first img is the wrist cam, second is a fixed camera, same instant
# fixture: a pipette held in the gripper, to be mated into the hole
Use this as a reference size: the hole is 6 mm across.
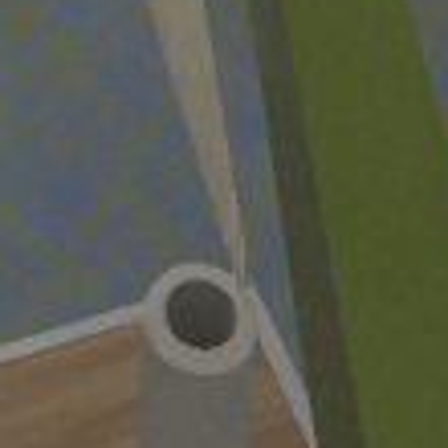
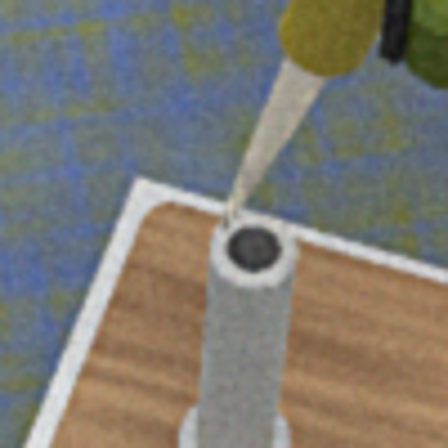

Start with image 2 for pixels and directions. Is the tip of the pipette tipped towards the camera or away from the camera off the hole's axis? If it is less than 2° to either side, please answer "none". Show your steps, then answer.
Tip at (222, 227)
30 mm back along its center line: (286, 106)
If it were straight, that would be at (235, 69)
The difference has a component of 28.7 px towards the camera
At about 8.38 px/mm, that's 28.7 / 8.38 = 3.4 mm
Its top leans asin(3.4 / 30) = 7° that way, so its tip points away from the camera
Answer: away
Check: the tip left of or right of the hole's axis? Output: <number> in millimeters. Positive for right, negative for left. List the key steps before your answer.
Tip at (222, 227), hole at (253, 248)
Gap along the axis ≈ 2.1 mm
Pushed straight in, it lands at (221, 237)
Its miss has a component of 33.4 px left
Scale that way ≈ 9.23 px/mm
Offset = 33.4 / 9.23 = 3.6 mm
Answer: -3.6
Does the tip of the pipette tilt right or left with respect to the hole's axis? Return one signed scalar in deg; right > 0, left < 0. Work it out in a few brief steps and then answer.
Tip at (222, 227)
30 mm back along its center line: (286, 106)
If it were straight, that would be at (235, 69)
The difference has a component of 54.5 px right
At about 10.14 px/mm, that's 54.5 / 10.14 = 5.4 mm
Its top leans asin(5.4 / 30) = 10° that way, so its tip points left
Answer: -10
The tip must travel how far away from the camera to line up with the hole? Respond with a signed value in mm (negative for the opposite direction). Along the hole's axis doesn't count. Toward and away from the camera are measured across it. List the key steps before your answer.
Image 2: tip at (222, 227), hole at (253, 248)
Image 1: tip at (244, 285), hole at (200, 313)
Let g be the gap along the axis, d the offset away from image 2's camera, and s the offset to the right in image 2
s ≈ -3.6 mm
In image 2 it looks 2.0 mm out along the axis: 0.52 g + 0.86 d + 0.01 s = 2.0
In image 1 it looks 2.5 mm out along the axis: 0.56 g - 0.62 d - 0.55 s = 2.5
Solving: g = 2.1 mm, d = 1.1 mm
Answer: -1.1
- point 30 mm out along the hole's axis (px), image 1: (219, 52)
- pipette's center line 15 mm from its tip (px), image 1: (214, 162)
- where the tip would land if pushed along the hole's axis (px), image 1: (243, 302)
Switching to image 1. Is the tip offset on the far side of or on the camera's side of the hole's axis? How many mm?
1.7 mm to the far side
